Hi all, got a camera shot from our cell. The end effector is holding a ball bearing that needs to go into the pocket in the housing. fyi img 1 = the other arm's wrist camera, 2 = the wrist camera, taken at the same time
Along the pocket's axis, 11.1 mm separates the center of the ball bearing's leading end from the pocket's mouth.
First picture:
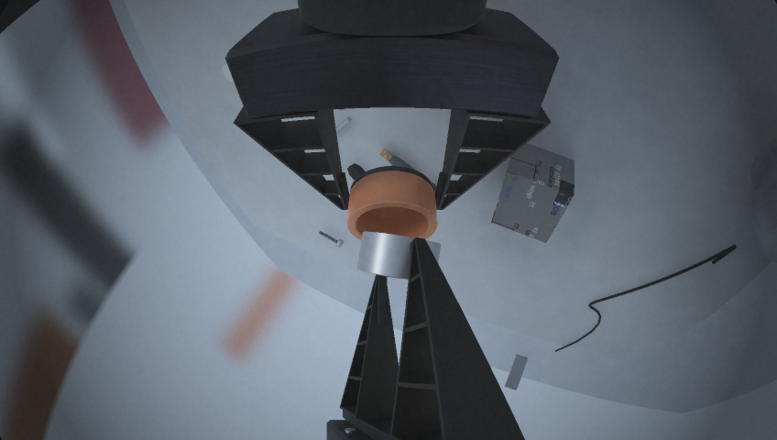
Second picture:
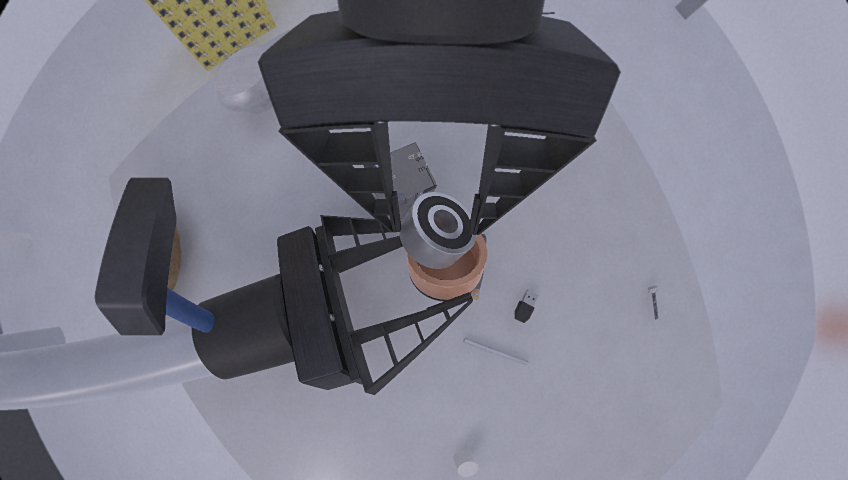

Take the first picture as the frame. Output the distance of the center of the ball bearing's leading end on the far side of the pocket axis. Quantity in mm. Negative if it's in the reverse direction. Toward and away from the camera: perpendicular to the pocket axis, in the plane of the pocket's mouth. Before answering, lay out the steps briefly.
The first picture: leading end at (401, 238), pocket at (392, 227)
The second picture: leading end at (431, 237), pocket at (447, 249)
Let g be the gap along the axis, d the offset away from the first picture's camera, and s the offset to the right in the first picture
s ≈ 4.9 mm
In the first picture it looks 5.4 mm out along the axis: 0.87 g + 0.49 d - 0.01 s = 5.4
In the second picture it looks -9.9 mm across the axis (right is positive): 0.88 d - 0.48 s = -9.9
Solving: g = 11.1 mm, d = -8.6 mm
Answer: -8.6

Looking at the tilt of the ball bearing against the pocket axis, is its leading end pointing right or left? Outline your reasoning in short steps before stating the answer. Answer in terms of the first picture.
Leading end at (401, 238)
10 mm back along its center line: (398, 258)
If it were straight, that would be at (402, 257)
The difference has a component of 3.5 px left
At about 2.07 px/mm, that's 3.5 / 2.07 = 1.7 mm
Its tail end leans asin(1.7 / 10) = 10° that way, so its leading end points right
Answer: Right

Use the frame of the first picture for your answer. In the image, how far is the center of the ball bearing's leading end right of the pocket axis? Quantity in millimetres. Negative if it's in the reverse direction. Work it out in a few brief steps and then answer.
Leading end at (401, 238), pocket at (392, 227)
Gap along the axis ≈ 11.1 mm
Pushed straight in, it lands at (401, 219)
Its miss has a component of 9.3 px right
Scale that way ≈ 1.91 px/mm
Offset = 9.3 / 1.91 = 4.9 mm
Answer: 4.9

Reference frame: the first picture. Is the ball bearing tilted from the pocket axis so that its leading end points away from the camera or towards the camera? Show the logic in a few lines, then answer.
If it were straight, the ball bearing would be seen about 63° from end-on
It's seen about 86° from end-on
Its tail end leans 86 - 63 = 23° away from the camera, so its leading end points towards the camera
Answer: Towards

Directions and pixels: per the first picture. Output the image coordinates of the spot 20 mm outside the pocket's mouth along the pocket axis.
(392, 262)

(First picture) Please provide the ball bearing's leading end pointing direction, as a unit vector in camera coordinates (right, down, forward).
[0.16, -0.98, 0.10]

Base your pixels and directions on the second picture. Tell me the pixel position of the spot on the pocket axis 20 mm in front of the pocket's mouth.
(449, 230)

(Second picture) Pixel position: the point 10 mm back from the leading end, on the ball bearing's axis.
(439, 228)

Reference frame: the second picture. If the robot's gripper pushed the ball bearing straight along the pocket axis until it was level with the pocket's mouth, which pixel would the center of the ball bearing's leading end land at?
(431, 248)

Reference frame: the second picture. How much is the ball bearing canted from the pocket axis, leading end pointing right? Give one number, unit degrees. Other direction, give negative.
-25

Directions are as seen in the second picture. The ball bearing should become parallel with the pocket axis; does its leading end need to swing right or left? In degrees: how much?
25 deg right
